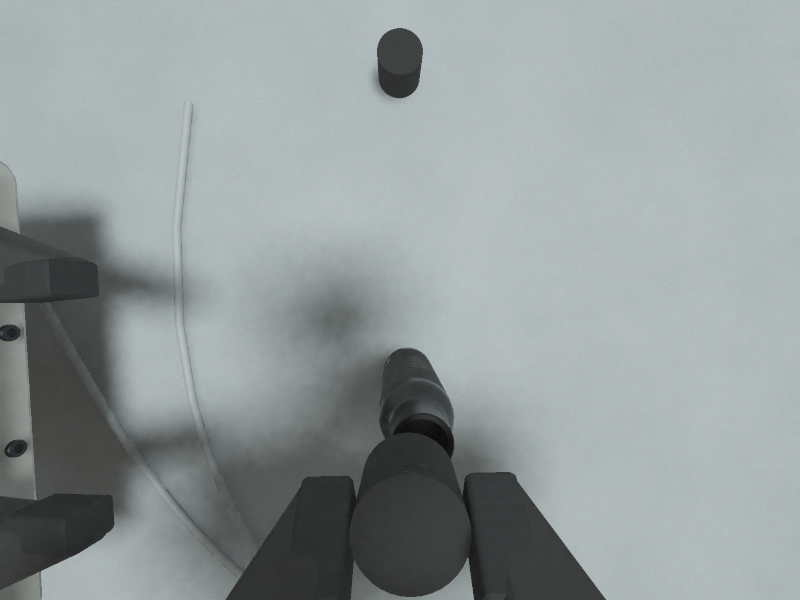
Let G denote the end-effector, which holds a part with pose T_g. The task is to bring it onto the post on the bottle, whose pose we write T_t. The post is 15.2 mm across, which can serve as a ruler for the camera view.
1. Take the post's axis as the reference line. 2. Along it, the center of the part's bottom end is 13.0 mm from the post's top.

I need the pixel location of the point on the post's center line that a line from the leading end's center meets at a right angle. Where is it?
(427, 472)

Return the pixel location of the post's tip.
(422, 445)

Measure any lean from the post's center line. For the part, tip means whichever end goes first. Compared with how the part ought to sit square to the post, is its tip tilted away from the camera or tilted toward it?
Away from the camera

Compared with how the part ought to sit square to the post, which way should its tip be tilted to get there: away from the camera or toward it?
Toward it

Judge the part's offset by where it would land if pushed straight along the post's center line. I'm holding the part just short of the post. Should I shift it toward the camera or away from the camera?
I should shift it toward the camera.

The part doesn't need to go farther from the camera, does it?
No, it doesn't.

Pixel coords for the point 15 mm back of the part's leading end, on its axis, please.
(409, 521)

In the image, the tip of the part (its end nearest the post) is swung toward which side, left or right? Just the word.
right

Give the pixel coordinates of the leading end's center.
(408, 478)

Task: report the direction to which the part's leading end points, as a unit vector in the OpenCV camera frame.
[0.01, 0.01, 1.00]

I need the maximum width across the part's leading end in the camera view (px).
92 px

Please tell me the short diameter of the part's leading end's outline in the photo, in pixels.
91 px
